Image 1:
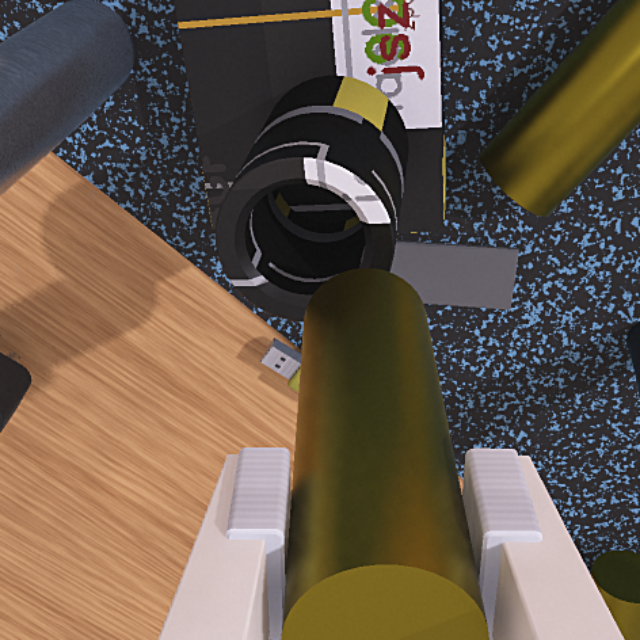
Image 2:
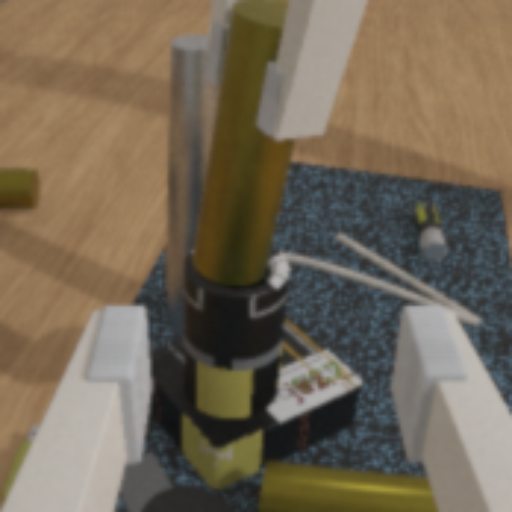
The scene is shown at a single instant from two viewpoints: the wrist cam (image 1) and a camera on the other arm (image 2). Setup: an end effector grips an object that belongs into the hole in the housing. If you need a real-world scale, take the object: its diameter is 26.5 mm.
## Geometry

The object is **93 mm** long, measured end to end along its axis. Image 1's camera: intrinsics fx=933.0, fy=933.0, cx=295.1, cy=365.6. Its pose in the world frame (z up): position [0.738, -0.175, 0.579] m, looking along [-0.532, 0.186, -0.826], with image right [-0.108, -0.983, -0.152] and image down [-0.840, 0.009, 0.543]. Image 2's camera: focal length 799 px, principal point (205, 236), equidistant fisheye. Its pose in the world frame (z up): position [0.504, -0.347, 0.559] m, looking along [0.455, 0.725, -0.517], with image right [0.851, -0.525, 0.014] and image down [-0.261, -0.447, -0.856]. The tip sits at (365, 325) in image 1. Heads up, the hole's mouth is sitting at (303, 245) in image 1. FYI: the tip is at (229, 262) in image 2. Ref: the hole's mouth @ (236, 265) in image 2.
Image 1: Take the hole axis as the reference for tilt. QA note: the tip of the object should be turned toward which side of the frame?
Right

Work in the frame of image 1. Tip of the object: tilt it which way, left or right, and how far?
5° to the right

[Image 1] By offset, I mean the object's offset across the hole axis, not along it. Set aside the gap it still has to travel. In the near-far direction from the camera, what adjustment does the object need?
Move it nearer the camera.

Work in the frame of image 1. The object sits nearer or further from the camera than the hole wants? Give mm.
Further, 8.0 mm.

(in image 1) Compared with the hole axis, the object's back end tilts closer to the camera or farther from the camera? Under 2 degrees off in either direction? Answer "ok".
Closer

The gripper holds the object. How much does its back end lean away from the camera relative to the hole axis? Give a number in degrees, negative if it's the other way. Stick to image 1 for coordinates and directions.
-6
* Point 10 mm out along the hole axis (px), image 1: (296, 265)
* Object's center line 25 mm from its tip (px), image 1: (368, 382)
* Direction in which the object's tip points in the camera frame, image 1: [0.04, -0.48, 0.88]
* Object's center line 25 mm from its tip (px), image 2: (241, 203)
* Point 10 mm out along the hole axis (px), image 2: (237, 243)
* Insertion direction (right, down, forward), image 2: [-0.01, 0.86, 0.52]
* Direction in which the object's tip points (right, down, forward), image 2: [-0.14, 0.81, 0.57]
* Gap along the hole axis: 13.8 mm
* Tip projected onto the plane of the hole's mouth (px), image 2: (228, 294)
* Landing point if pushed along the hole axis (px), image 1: (370, 294)
